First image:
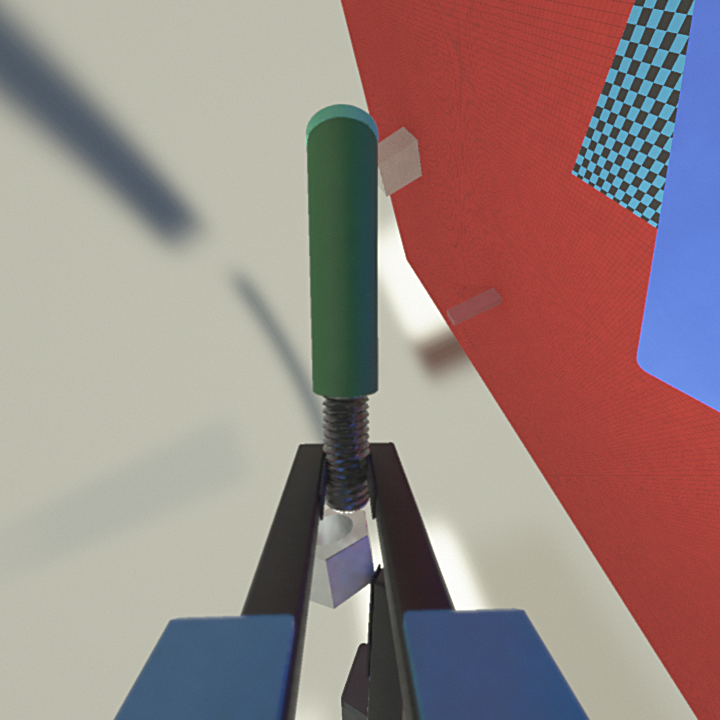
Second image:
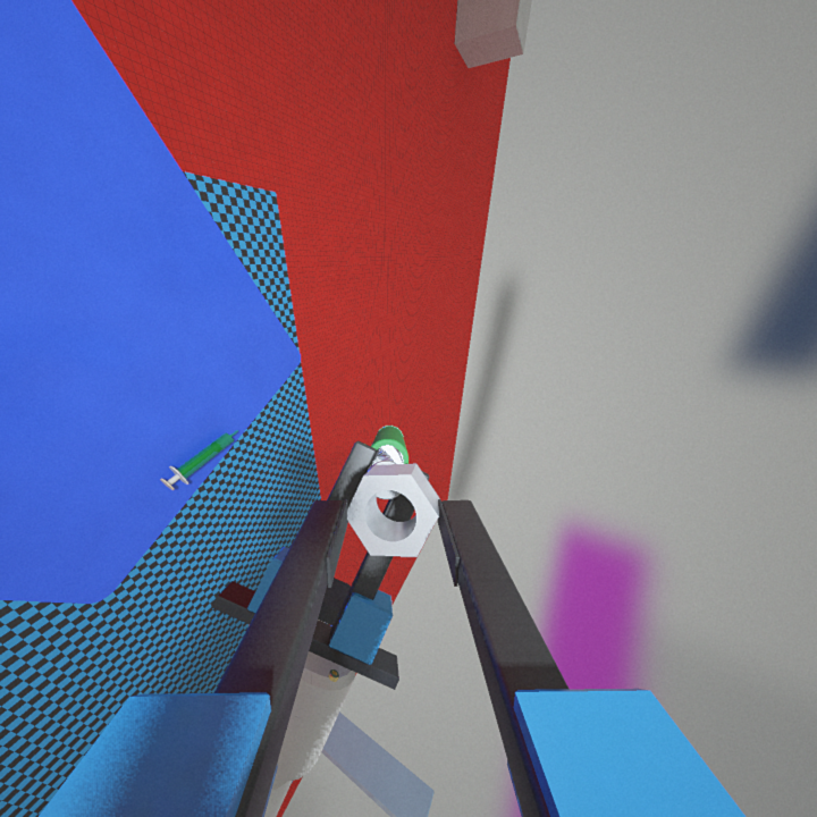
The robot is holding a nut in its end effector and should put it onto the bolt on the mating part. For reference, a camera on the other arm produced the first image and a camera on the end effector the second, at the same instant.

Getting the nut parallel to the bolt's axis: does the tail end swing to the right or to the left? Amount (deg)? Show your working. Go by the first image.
Leading end at (329, 528)
10 mm back along its center line: (333, 552)
If it were straight, that would be at (329, 550)
The difference has a component of 3.8 px to the right
At about 2.35 px/mm, that's 3.8 / 2.35 = 1.6 mm
Its tail end leans asin(1.6 / 10) = 9° that way, so its leading end points to the left
Answer: 9° left
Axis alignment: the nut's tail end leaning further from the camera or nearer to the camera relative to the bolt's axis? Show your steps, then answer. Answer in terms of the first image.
Leading end at (329, 528)
10 mm back along its center line: (333, 552)
If it were straight, that would be at (329, 550)
The difference has a component of 2.5 px nearer to the camera
At about 1.9 px/mm, that's 2.5 / 1.9 = 1.3 mm
Its tail end leans asin(1.3 / 10) = 7° that way, so its leading end points further from the camera
Answer: Nearer
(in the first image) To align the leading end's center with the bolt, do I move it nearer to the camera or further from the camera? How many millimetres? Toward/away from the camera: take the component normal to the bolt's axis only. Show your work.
The first image: leading end at (329, 528), bolt at (346, 498)
The second image: leading end at (398, 499), bolt at (385, 480)
Let g be the gap along the axis, d the offset away from the first image's camera, and s the offset to the right in the first image
s ≈ -7.7 mm
In the first image it looks 11.0 mm out along the axis: 0.84 g - 0.54 d - 0.02 s = 11.0
In the second image it looks 7.9 mm out along the axis: 0.27 g - 0.89 d - 0.37 s = 7.9
Solving: g = 11.5 mm, d = -2.2 mm
Answer: 2.2 mm further
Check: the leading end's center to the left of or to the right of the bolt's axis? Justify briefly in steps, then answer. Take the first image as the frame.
Leading end at (329, 528), bolt at (346, 498)
Gap along the axis ≈ 11.5 mm
Pushed straight on, it lands at (328, 502)
Its miss has a component of 18.1 px to the left
Scale that way ≈ 2.34 px/mm
Offset = 18.1 / 2.34 = 7.7 mm
Answer: Left
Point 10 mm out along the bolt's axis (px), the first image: (347, 520)
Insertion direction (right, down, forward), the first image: [-0.01, -1.00, -0.08]
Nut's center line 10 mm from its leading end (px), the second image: (393, 508)
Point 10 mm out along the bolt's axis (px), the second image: (385, 486)
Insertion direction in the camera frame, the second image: [-0.01, -0.04, 1.00]
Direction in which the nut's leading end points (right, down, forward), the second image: [0.19, -0.08, 0.98]
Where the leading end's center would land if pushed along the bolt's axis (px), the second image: (397, 491)
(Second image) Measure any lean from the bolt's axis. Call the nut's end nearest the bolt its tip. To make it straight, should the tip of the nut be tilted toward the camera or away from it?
The tip should be tilted 2° away from the camera.
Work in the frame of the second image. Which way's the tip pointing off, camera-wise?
Toward the camera.
